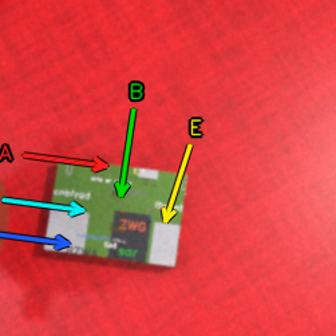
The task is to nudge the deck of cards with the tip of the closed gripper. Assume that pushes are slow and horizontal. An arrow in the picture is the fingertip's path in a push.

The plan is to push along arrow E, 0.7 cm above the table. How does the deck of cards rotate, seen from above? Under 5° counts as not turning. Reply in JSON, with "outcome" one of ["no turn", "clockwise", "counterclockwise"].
{"outcome": "clockwise"}
